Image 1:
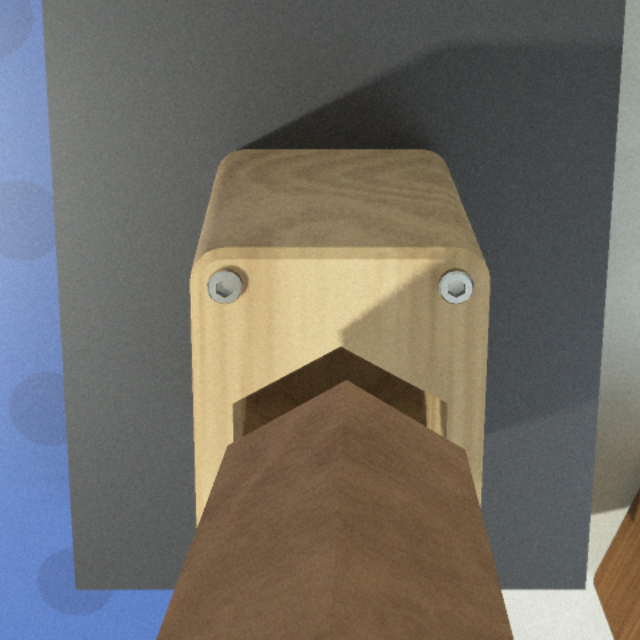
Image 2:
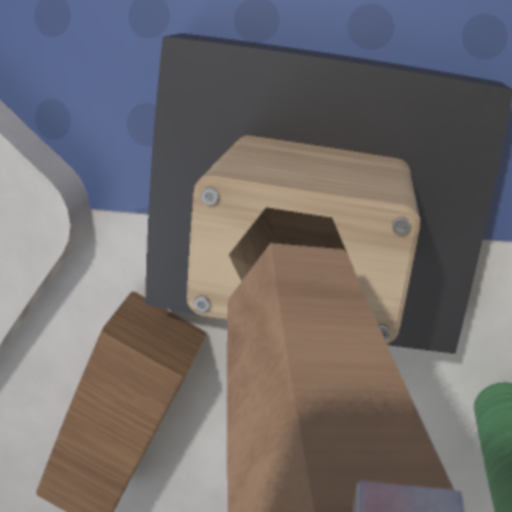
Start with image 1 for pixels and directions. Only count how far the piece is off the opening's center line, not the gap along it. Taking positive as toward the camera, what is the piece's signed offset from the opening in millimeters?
+5.1 mm
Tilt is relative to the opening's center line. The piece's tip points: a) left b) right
b
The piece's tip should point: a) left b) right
a
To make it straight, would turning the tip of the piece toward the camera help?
Yes
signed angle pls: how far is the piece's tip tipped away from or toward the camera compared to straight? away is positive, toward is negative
+11.3°
